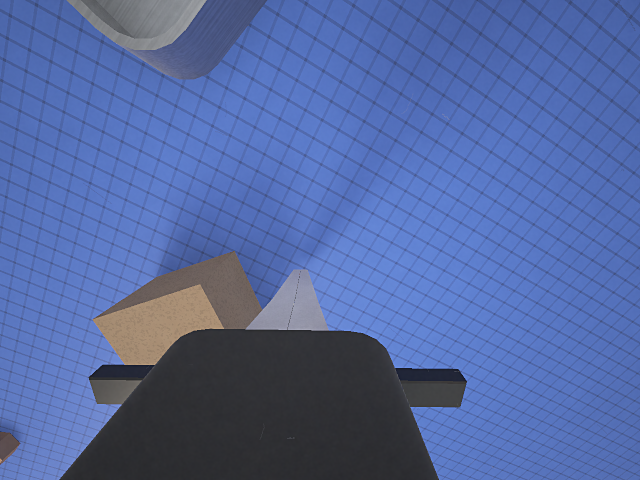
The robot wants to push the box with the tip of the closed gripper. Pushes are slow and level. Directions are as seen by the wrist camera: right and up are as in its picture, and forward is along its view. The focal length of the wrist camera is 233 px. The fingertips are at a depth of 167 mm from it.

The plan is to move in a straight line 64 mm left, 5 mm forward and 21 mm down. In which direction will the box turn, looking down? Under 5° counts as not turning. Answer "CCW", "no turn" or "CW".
no turn

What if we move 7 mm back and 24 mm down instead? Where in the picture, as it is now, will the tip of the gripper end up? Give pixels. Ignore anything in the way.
(299, 307)

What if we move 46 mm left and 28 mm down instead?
(235, 311)
